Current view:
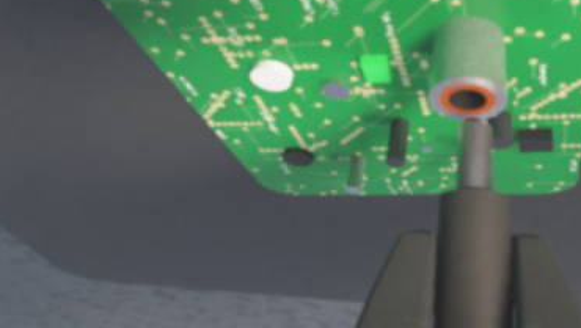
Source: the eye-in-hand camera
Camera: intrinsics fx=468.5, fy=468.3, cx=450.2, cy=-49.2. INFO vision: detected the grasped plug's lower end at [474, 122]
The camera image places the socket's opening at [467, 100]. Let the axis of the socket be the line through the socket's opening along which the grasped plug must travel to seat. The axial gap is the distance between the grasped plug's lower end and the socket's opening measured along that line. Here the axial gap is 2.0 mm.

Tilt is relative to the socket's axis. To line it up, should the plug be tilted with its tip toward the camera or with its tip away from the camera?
Tilt it 7° with its tip away from the camera.
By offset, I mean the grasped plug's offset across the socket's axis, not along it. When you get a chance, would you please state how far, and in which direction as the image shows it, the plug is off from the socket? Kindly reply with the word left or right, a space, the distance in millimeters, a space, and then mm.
right 1 mm
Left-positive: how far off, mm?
-1 mm
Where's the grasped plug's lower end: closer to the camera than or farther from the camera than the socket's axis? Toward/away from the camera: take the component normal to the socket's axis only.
Farther
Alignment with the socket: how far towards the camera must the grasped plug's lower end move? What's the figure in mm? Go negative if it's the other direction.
3
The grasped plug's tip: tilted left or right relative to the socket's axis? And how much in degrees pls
0°
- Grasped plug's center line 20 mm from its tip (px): [473, 274]
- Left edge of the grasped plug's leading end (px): [462, 122]
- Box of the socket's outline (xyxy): [448, 88, 487, 110]
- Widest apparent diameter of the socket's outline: 39 px
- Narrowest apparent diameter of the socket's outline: 22 px
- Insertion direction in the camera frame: [0.04, -0.65, 0.76]
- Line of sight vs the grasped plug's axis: 68°
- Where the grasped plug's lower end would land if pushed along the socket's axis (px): [474, 111]
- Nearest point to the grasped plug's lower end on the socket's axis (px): [467, 111]
